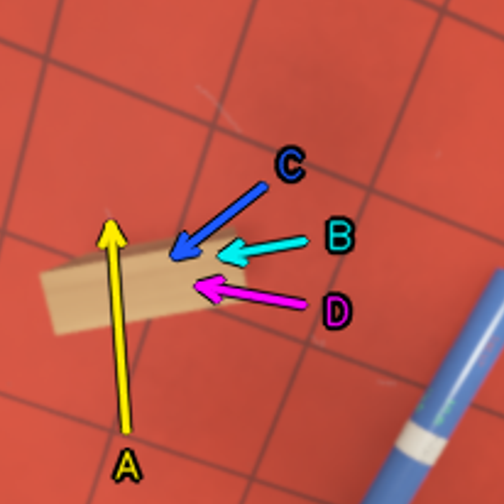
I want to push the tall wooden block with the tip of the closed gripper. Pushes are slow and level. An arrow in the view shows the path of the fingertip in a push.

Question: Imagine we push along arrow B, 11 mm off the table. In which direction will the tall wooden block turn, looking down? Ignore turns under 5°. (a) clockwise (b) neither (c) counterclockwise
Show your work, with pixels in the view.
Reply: The push goes from [304, 241] to [222, 256].
In the view, it goes mostly left.
The center of mass is at [156, 273]. Projected to the push's height, it's at [162, 266].
The push's line passes through the center of mass.
Pushing left, through the center of mass, slides it with almost no turn.
Answer: b
